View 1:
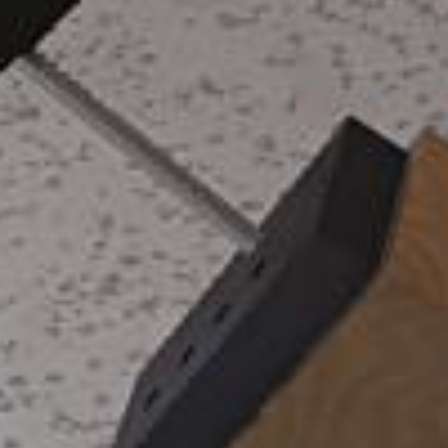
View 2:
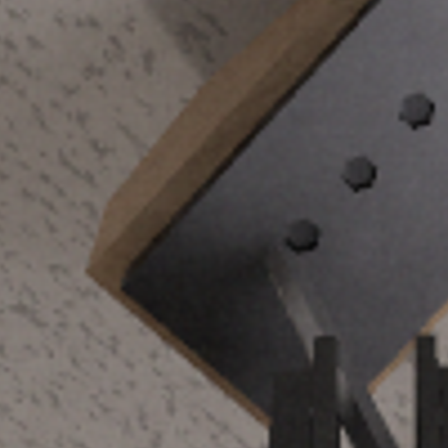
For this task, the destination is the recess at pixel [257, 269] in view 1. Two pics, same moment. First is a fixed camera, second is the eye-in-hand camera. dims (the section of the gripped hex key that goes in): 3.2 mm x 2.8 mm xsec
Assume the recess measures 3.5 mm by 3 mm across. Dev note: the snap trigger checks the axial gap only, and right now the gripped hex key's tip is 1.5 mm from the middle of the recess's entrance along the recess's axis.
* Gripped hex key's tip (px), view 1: x=259, y=245
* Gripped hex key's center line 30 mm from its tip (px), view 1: x=47, y=74
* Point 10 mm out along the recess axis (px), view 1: x=181, y=221
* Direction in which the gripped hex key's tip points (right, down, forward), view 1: [0.78, 0.62, -0.05]
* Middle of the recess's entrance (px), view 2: x=302, y=236
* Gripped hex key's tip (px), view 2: x=282, y=262
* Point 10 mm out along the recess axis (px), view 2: x=306, y=257
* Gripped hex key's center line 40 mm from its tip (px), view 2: x=368, y=434
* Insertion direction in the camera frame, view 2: [-0.06, -0.22, 0.97]
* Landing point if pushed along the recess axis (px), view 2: x=281, y=259
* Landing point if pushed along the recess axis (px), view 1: x=271, y=253

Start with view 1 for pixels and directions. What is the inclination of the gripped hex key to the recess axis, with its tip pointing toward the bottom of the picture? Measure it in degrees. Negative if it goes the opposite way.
6

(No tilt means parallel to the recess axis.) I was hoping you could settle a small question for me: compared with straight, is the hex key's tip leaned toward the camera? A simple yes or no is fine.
Yes

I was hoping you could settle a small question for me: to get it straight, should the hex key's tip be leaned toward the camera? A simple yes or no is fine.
No

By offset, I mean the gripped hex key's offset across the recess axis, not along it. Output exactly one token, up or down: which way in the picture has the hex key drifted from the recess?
up

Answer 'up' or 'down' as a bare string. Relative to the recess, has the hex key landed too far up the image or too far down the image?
up

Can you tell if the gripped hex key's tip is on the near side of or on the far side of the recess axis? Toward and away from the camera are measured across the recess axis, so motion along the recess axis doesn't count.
Near side

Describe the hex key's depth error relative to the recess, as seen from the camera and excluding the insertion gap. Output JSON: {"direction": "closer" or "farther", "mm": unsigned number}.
{"direction": "closer", "mm": 2}

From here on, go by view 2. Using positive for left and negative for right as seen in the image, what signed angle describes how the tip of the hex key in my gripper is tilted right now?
8°
